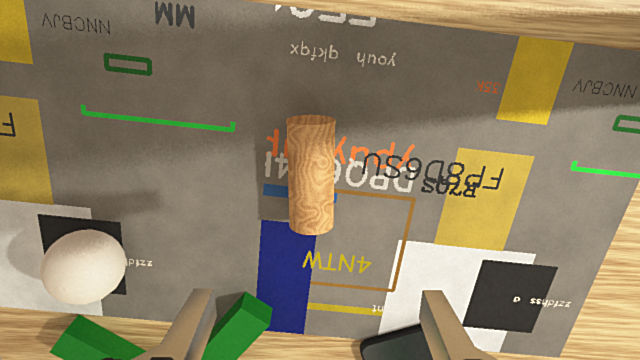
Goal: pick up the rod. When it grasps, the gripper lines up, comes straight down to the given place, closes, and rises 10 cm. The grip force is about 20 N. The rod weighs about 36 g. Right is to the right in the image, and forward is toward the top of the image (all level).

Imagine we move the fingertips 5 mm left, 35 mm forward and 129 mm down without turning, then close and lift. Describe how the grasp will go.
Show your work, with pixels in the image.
Open fingertips: (251, 132) and (369, 133)
Their height above the table: 13 mm
Way in: clear.
The fingers overlap it by 19 mm from their tips.
Width at the pads: 31 mm
Once gripped, the pads press on it head-on.
Weight: about 36 g
Center of mass: (311, 174), 29 mm horizontally from the middle of where it's gripped
The pads can hold that.
Answer: It's held firmly, and lifts cleanly.

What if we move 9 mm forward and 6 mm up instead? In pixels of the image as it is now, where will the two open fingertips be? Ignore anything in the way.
(208, 293) and (427, 295)

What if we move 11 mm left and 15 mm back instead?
(191, 334) and (388, 335)

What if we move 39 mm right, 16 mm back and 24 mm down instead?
(317, 296) and (489, 297)

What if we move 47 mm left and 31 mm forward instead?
(73, 231) and (295, 233)
